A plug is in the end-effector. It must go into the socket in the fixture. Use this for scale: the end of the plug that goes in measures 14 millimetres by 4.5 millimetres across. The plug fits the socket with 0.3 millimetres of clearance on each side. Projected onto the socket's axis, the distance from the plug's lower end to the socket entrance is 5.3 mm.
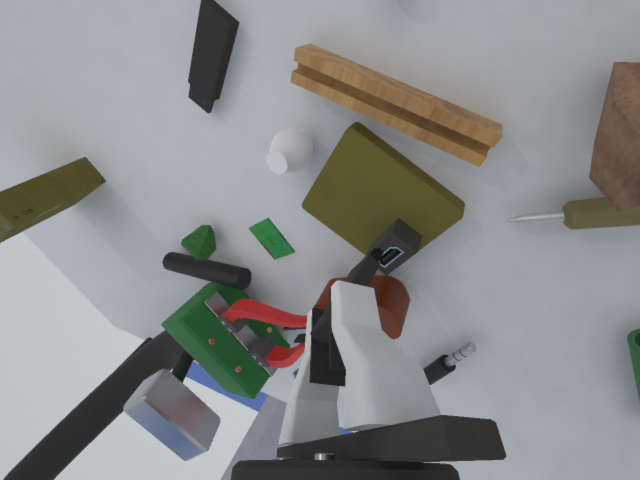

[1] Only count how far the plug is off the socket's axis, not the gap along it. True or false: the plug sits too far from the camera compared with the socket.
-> False
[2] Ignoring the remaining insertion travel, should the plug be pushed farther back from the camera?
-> Yes.
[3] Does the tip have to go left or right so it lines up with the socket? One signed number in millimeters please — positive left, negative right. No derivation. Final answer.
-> -7.5
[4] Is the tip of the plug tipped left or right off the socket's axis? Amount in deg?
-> 4° right
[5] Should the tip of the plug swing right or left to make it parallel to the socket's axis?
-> left
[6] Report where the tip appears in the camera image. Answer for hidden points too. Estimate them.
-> [372, 255]
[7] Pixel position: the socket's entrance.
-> [388, 256]
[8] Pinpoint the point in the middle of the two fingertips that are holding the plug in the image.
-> [338, 302]
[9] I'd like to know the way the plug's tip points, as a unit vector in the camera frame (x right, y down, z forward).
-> [0.48, -0.55, 0.68]
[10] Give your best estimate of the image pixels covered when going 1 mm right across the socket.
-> 2.0
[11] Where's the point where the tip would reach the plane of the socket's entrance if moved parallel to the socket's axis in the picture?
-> [375, 248]
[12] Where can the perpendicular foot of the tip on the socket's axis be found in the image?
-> [385, 263]
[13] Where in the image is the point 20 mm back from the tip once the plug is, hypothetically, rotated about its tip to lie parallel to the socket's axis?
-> [358, 284]
